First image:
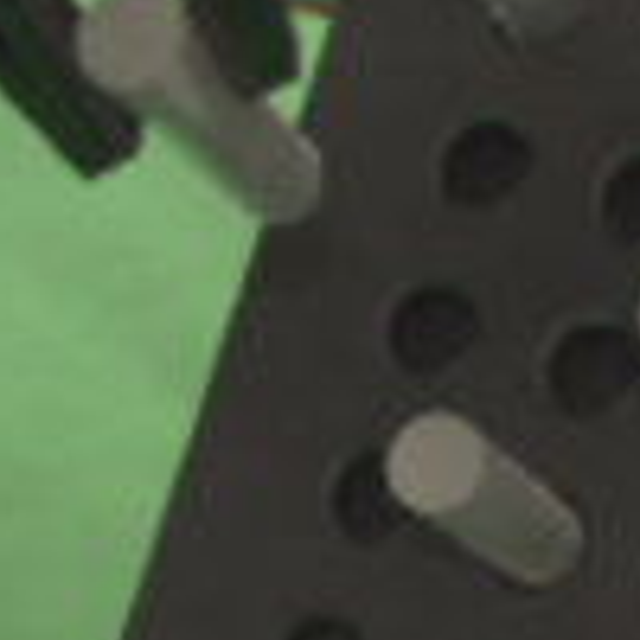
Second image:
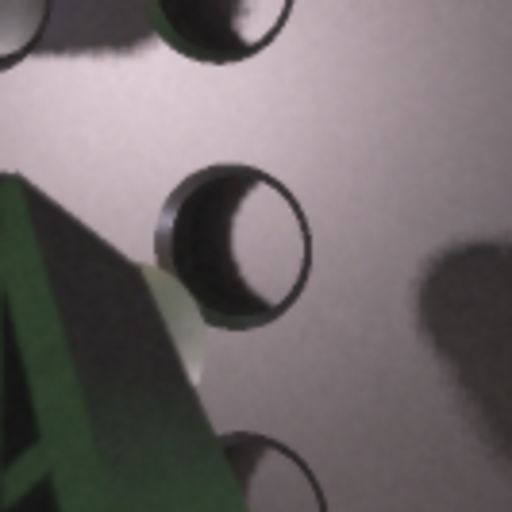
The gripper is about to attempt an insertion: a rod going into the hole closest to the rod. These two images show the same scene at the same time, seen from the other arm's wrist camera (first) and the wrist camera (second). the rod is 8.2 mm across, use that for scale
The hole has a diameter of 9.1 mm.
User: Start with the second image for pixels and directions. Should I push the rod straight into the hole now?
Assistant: Not yet. Swing the rod's back end 3° towards the camera, pivoting on its leading end. Move the rod 0.4 cm up in the image and 0.4 cm away from the camera. Then push it straight in.
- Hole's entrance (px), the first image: (427, 326)
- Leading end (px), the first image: (295, 196)
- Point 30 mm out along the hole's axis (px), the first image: (305, 213)
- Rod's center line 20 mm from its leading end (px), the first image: (205, 109)
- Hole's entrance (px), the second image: (232, 246)
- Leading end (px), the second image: (171, 331)
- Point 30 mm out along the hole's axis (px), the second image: (51, 289)
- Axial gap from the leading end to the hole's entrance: 2.4 cm
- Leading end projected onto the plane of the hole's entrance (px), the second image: (302, 291)
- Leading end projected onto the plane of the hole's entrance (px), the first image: (394, 288)

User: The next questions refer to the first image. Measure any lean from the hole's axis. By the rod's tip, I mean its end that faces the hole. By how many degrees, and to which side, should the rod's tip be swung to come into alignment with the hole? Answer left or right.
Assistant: 3 degrees, right

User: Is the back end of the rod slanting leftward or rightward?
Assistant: It slants rightward.
